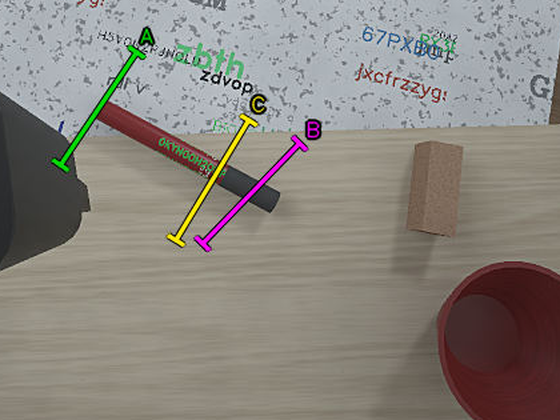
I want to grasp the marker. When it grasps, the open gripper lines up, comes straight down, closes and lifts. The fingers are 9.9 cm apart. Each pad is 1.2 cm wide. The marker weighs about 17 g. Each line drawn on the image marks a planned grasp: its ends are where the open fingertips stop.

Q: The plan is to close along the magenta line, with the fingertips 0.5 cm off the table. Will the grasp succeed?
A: Yes
